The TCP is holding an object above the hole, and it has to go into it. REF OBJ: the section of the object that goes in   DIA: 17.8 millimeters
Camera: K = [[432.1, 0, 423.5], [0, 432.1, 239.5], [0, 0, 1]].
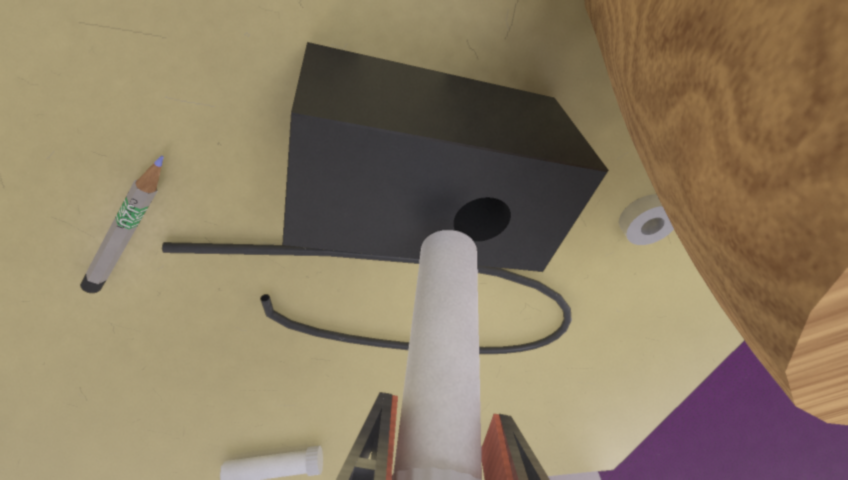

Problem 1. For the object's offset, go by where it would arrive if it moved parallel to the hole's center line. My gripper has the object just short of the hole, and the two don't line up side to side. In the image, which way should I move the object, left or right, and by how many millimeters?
Right, 13.1 mm

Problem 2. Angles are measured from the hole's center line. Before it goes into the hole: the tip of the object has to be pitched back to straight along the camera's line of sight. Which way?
Toward the lens

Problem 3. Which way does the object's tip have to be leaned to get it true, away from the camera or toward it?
Toward

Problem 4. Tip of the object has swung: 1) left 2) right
2

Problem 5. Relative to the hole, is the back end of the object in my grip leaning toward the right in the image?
No
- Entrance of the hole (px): (482, 220)
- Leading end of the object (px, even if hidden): (448, 249)
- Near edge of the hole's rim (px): (477, 198)
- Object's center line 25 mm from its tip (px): (445, 309)
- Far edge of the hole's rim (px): (486, 240)
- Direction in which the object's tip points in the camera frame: [0.08, -0.65, 0.76]
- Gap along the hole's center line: 9.9 mm
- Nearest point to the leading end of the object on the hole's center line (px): (488, 240)
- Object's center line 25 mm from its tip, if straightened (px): (462, 312)
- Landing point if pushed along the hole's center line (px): (444, 229)
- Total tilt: 11 deg
